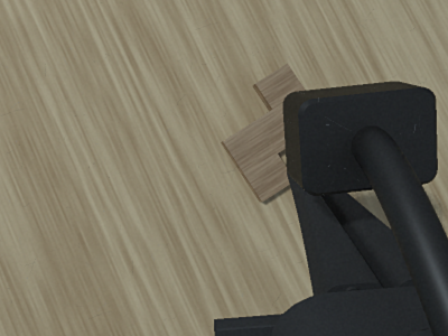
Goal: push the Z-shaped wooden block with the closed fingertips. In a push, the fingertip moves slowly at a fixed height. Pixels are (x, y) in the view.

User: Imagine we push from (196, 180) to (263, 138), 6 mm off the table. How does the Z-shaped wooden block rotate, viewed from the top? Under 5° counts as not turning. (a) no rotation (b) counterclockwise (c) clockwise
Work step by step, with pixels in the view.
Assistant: In the view, it goes mostly right.
The center of mass is at (273, 132).
The push's line passes through the center of mass.
Pushing right, through the center of mass, slides it with almost no turn.
Answer: a
